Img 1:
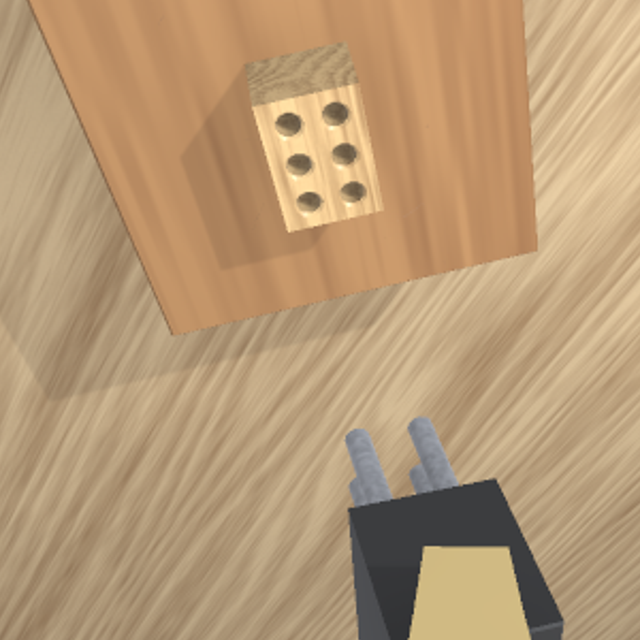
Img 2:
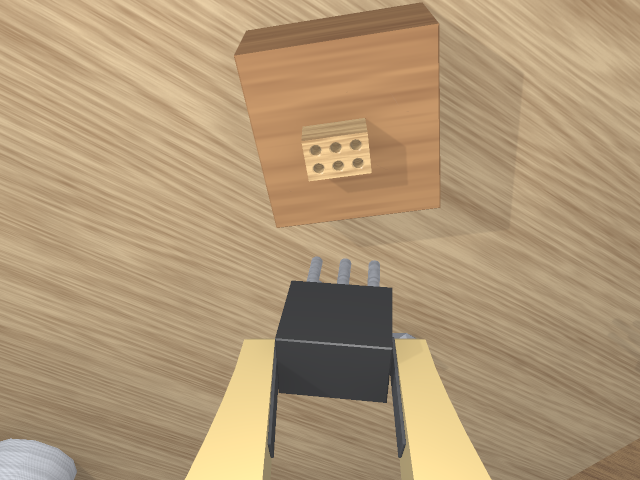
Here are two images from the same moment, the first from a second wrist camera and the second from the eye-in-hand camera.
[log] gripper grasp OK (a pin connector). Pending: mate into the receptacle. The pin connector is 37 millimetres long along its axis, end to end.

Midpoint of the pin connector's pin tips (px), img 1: (390, 478)
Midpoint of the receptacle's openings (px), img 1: (321, 161)
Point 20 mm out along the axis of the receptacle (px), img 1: (338, 231)
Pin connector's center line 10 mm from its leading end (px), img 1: (410, 532)
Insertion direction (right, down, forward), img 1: [-0.20, -0.74, 0.65]
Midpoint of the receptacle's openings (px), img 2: (337, 157)
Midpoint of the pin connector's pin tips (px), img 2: (345, 274)
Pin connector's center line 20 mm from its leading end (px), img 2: (339, 321)
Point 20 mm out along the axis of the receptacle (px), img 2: (338, 182)
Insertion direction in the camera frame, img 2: [0.00, -0.60, 0.80]
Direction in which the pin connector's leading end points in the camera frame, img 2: [0.11, -0.53, 0.84]
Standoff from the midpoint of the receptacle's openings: 72.0 mm
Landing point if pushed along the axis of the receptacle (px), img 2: (338, 159)
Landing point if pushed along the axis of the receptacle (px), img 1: (317, 164)
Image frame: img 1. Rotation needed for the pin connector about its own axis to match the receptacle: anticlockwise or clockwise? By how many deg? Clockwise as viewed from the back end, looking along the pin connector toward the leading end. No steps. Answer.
8° anticlockwise
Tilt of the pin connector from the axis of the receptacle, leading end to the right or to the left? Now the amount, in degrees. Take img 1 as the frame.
5° left
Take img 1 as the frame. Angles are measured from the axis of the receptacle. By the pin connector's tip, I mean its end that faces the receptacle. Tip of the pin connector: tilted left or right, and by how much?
Left by 5°
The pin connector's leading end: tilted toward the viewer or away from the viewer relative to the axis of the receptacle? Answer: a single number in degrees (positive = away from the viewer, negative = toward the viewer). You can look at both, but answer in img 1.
+6
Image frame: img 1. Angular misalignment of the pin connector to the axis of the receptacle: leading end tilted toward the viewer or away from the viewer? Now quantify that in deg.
6° away
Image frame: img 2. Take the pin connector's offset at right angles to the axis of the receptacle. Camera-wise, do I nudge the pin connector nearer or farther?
nearer
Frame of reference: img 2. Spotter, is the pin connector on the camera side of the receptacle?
No
